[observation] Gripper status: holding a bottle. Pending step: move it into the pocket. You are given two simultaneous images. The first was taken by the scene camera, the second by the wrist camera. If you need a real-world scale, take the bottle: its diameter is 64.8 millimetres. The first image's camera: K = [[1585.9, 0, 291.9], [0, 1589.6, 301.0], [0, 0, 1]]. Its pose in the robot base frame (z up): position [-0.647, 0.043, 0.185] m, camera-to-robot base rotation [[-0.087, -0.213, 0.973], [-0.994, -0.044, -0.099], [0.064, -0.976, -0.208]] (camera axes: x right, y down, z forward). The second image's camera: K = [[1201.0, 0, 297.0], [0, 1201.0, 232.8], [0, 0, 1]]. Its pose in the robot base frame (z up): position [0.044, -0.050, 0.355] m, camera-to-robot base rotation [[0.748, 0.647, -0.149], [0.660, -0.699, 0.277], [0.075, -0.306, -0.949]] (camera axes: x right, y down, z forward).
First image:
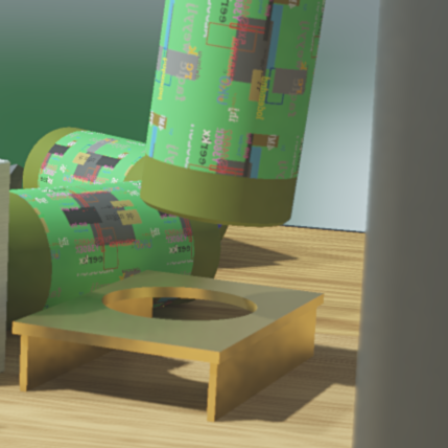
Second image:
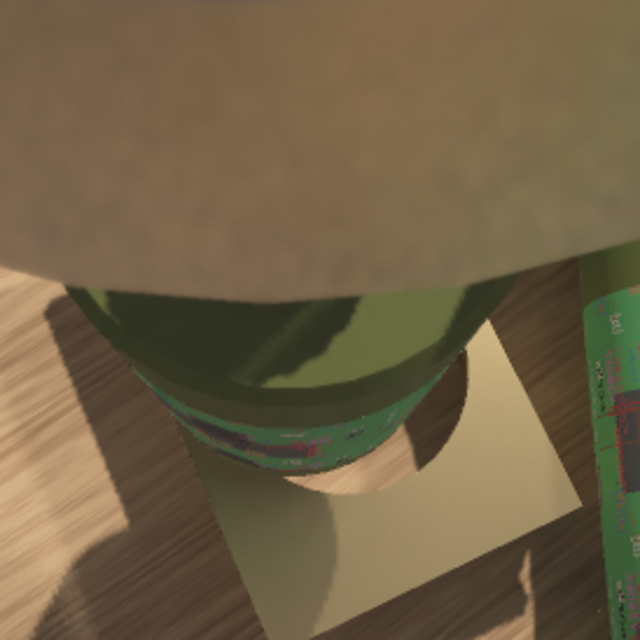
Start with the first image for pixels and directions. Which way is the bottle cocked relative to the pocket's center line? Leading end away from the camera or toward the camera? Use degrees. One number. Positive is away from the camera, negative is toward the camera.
1
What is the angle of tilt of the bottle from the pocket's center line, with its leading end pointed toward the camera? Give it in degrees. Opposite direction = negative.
-1
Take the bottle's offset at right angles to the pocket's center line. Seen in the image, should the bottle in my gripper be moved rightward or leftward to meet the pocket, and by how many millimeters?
Leftward, 13 mm
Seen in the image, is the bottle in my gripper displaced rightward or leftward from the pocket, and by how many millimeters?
Rightward, 13 mm
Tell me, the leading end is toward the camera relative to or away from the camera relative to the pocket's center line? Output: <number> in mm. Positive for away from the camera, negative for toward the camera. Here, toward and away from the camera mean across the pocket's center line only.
-11
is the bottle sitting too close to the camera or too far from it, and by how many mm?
too close to the camera, 11 mm
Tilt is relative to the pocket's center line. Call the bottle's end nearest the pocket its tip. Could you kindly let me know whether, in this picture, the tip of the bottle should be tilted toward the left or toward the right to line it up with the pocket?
The tip should be tilted toward the right.
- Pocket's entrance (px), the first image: [179, 303]
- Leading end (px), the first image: [215, 210]
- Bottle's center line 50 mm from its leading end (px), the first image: [232, 93]
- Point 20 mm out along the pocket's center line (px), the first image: [181, 257]
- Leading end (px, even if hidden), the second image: [292, 335]
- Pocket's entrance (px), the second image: [344, 366]
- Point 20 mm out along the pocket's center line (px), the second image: [353, 350]
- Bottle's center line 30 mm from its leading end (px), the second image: [292, 310]
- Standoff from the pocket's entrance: 43 mm
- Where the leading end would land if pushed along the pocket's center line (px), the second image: [281, 371]
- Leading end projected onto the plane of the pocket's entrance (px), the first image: [209, 310]
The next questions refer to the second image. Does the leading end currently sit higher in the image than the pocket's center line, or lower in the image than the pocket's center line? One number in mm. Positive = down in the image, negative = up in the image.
2
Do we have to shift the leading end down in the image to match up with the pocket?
No
